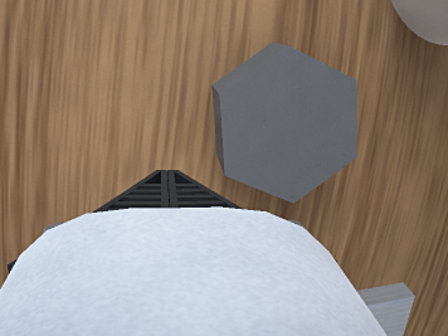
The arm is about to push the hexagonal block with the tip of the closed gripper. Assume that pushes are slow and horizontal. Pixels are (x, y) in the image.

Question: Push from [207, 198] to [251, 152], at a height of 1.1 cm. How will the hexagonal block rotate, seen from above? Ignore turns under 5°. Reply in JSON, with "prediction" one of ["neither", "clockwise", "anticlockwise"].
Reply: {"prediction": "neither"}
